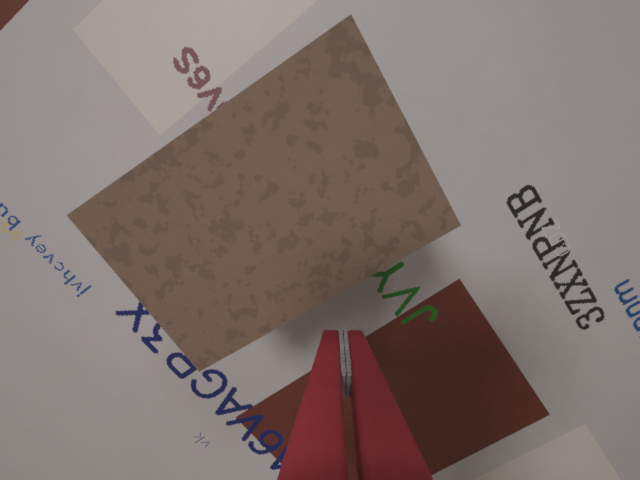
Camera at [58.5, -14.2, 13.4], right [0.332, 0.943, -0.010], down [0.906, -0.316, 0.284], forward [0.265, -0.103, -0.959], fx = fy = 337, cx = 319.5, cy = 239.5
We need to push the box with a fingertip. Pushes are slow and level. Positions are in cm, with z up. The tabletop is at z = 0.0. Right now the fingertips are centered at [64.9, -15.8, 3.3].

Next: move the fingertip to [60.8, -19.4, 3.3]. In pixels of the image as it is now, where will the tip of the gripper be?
[195, 265]

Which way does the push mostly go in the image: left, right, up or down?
left

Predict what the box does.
It slides, and turns clockwise by about 30° (seen from above).

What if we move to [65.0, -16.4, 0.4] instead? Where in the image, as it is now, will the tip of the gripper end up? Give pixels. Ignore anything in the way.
[326, 306]

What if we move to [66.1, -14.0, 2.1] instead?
[395, 335]

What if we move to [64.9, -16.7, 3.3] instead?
[317, 346]
